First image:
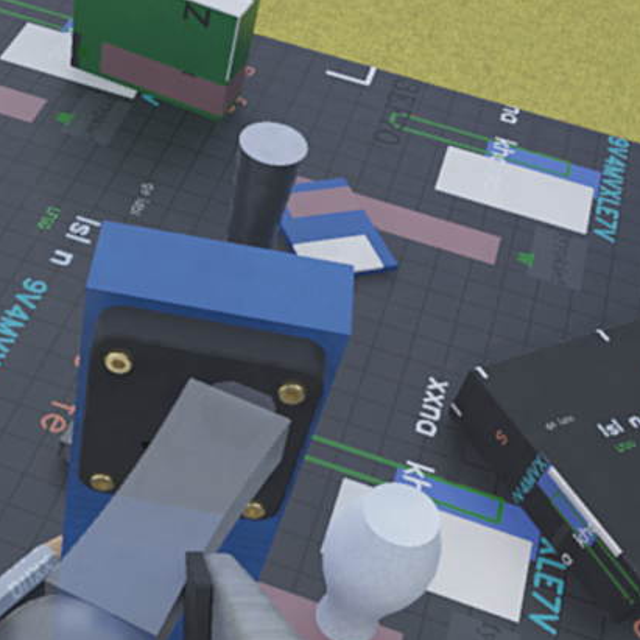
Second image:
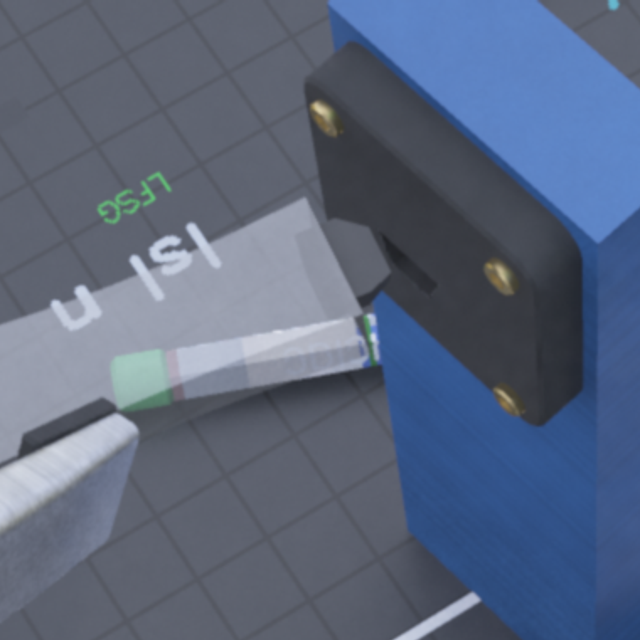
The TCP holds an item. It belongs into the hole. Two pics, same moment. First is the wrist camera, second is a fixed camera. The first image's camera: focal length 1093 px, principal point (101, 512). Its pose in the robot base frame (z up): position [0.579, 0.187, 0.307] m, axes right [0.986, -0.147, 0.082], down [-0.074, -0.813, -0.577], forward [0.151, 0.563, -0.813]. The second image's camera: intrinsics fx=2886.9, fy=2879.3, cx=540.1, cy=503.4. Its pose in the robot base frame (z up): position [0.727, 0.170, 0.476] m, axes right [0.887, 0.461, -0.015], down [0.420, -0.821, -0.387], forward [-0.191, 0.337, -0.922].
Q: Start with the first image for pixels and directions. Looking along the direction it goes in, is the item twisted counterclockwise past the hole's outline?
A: Yes.
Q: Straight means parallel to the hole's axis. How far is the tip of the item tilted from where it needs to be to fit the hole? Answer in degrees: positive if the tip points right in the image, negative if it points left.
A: +20°
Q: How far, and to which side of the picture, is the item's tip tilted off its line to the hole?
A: 20° to the right
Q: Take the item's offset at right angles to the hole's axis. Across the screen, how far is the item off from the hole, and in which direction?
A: 13 mm to the right
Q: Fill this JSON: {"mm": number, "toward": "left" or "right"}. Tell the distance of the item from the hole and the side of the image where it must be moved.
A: {"mm": 13, "toward": "left"}
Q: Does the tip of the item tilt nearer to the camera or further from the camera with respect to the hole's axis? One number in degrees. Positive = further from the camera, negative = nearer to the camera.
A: 1
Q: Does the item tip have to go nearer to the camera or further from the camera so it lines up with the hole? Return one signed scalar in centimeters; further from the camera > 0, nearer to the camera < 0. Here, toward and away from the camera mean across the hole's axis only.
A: 3.3
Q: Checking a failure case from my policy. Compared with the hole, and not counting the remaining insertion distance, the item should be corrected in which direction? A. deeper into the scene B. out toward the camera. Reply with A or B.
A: A
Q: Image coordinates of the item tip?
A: (250, 397)
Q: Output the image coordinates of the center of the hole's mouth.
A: (167, 457)
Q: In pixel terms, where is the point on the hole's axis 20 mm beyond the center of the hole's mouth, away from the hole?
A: (153, 539)
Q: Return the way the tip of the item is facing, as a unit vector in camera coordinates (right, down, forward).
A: [0.49, -0.69, 0.53]
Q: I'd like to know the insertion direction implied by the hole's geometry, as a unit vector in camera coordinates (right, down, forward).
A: [0.17, -0.80, 0.58]
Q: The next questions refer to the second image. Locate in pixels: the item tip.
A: (381, 258)
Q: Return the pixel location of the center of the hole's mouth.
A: (409, 269)
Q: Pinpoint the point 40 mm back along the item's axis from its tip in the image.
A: (65, 387)
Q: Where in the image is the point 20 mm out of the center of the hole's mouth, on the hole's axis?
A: (297, 366)
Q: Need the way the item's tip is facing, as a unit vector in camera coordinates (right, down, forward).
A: [0.91, -0.39, 0.14]
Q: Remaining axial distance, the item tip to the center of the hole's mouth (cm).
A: 1.2 cm
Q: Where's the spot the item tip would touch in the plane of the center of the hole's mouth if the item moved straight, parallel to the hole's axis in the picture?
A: (455, 194)
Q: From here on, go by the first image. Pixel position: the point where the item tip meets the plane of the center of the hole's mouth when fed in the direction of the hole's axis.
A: (256, 345)
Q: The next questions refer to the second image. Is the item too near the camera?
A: Yes
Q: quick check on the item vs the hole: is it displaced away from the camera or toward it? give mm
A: toward the camera, 36 mm
